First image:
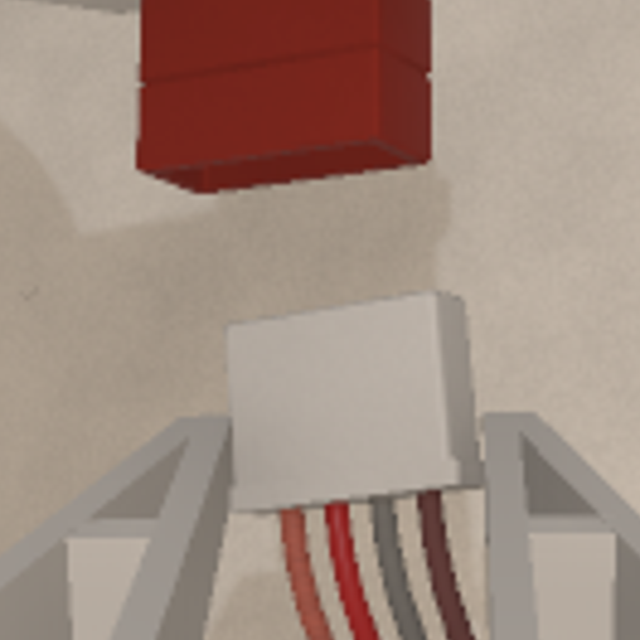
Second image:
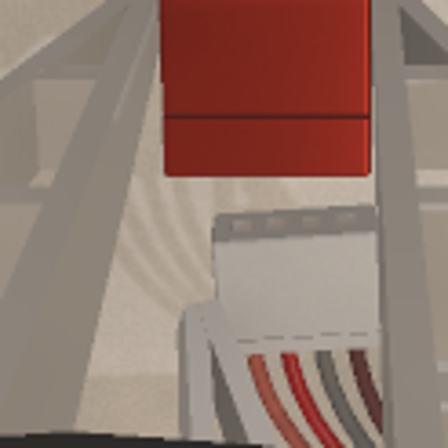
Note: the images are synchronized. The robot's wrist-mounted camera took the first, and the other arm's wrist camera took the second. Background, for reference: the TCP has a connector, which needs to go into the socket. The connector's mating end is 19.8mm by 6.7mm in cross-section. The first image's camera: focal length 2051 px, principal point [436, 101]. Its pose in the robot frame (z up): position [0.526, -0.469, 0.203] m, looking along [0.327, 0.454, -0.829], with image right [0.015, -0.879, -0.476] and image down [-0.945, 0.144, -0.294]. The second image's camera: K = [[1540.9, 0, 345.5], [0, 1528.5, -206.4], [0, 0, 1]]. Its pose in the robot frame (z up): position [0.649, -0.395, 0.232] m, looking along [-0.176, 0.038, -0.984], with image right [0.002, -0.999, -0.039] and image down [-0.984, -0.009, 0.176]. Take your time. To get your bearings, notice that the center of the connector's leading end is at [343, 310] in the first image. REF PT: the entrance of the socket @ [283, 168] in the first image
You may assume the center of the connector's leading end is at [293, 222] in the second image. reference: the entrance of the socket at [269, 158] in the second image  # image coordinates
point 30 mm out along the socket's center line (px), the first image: [278, 536]
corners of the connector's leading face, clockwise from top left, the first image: [220, 324], [433, 288], [467, 297], [260, 331]
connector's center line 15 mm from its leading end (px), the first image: [358, 492]
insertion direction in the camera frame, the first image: [-0.01, -0.96, 0.28]
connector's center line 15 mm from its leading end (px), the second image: [302, 328]
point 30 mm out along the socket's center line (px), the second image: [271, 388]
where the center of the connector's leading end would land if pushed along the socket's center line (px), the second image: [293, 136]
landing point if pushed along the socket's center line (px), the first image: [343, 179]
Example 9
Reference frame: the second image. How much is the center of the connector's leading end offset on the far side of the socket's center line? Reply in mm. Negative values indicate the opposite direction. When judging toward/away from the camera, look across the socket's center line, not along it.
+6
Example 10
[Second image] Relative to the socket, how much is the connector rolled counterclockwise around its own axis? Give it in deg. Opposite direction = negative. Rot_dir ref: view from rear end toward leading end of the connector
-1
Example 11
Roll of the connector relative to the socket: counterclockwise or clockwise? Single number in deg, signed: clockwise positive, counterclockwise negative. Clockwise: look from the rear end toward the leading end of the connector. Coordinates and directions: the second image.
+1
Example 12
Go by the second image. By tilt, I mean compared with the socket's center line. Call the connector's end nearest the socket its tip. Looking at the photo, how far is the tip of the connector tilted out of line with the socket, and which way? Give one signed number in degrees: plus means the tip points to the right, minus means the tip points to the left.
-4°
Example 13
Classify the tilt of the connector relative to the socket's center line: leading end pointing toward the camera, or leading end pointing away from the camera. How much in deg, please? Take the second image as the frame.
toward, 3 degrees
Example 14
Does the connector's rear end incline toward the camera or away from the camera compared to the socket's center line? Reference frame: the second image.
away
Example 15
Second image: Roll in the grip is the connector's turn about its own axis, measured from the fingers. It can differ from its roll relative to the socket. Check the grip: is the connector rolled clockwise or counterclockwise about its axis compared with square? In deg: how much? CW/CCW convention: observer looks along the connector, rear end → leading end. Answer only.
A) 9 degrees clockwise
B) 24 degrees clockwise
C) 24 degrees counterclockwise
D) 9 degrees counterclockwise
C
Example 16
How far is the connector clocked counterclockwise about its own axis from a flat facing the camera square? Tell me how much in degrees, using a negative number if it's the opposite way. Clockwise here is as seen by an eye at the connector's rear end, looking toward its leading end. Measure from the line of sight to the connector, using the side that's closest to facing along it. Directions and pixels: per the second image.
+3
